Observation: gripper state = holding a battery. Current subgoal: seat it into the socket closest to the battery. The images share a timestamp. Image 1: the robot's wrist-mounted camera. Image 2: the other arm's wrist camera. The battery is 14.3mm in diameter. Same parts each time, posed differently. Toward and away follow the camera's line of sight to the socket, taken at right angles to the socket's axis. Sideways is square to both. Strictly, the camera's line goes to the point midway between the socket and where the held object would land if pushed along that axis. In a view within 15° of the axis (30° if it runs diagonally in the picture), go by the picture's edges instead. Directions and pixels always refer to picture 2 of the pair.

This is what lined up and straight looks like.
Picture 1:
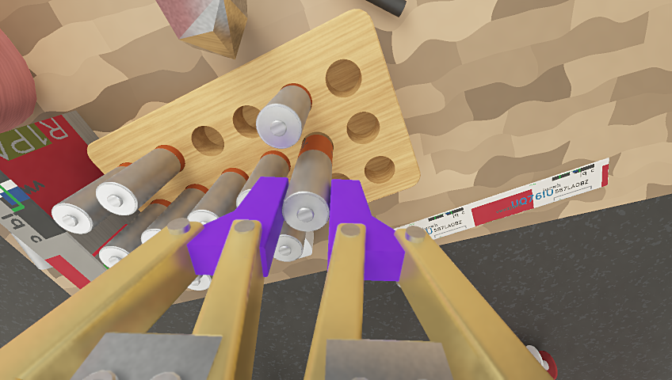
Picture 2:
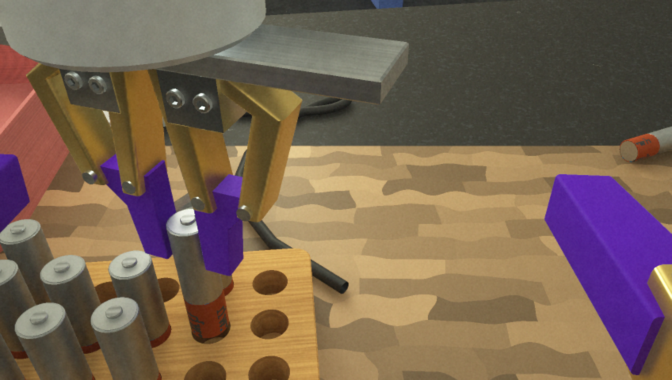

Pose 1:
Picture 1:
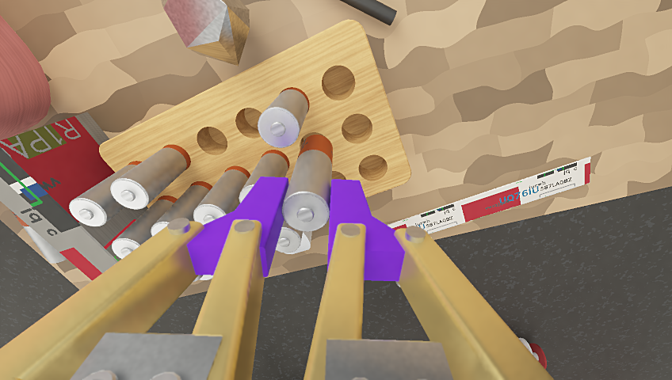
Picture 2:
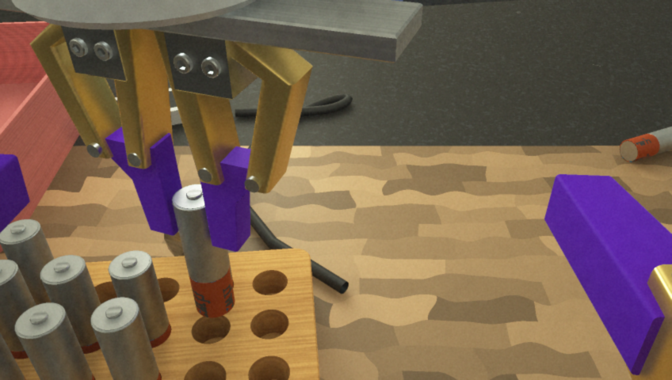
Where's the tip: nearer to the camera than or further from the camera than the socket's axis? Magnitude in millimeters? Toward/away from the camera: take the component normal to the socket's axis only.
1.2 mm further
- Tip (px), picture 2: (215, 303)

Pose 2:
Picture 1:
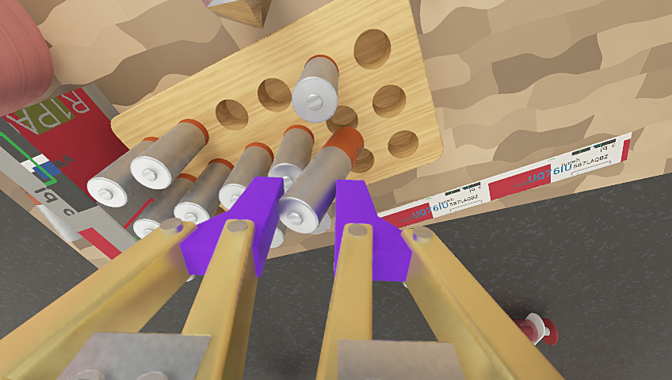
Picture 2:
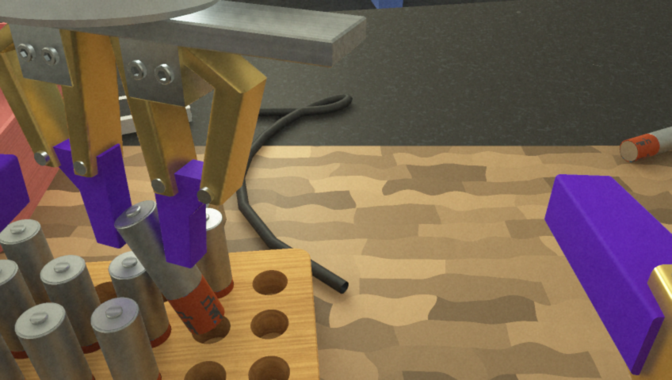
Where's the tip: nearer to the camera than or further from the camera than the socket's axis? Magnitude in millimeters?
5.4 mm nearer
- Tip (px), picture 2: (207, 319)

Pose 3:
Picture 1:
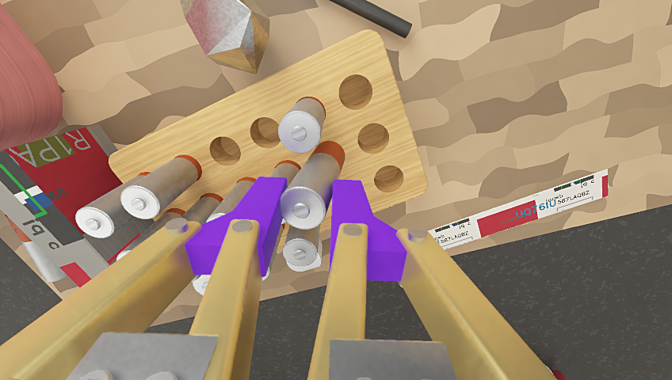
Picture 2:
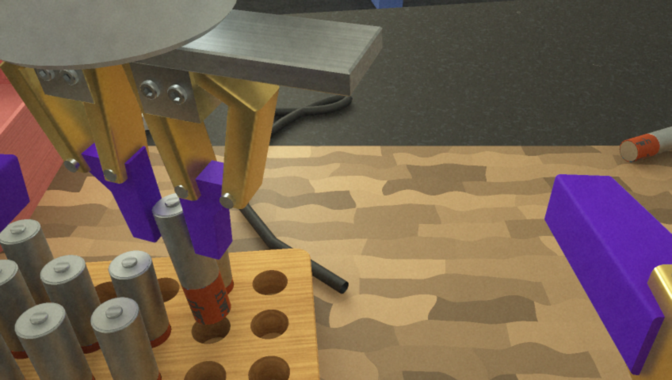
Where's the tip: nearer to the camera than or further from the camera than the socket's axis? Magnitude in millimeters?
2.1 mm further
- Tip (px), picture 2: (212, 311)

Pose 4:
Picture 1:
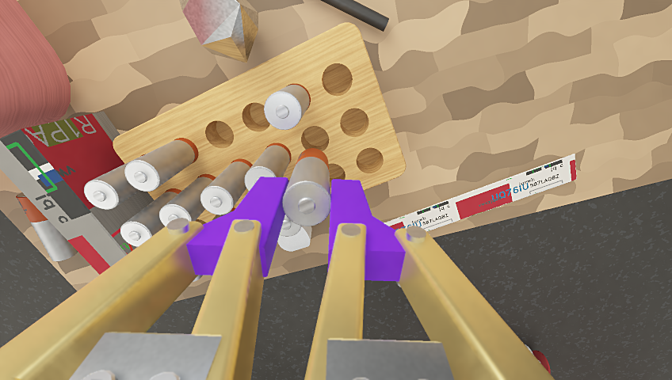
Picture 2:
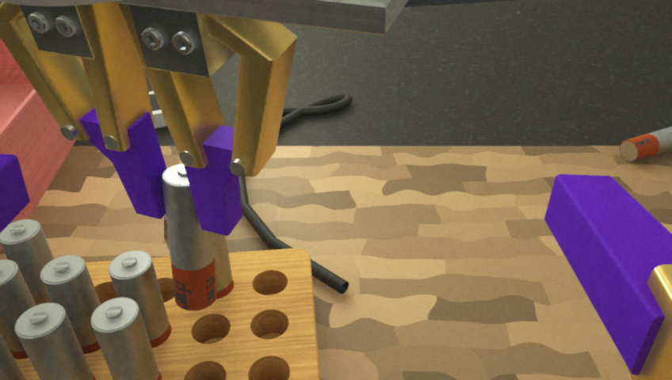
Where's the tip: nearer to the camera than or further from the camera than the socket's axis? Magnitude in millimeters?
4.3 mm nearer
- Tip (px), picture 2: (196, 297)

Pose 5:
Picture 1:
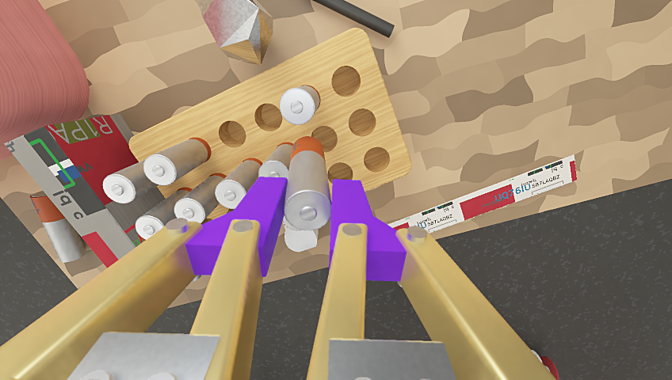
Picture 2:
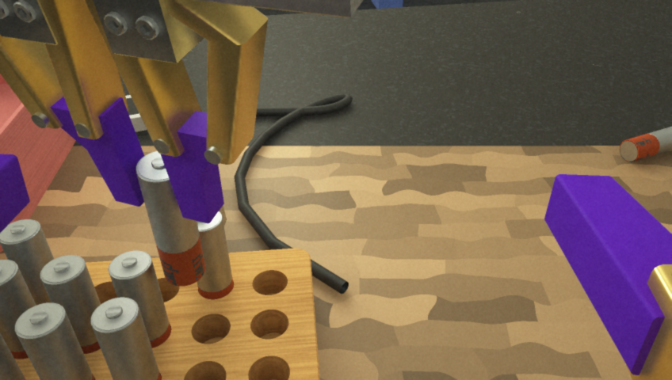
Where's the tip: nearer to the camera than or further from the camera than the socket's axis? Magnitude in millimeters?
4.2 mm further
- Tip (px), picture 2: (185, 270)
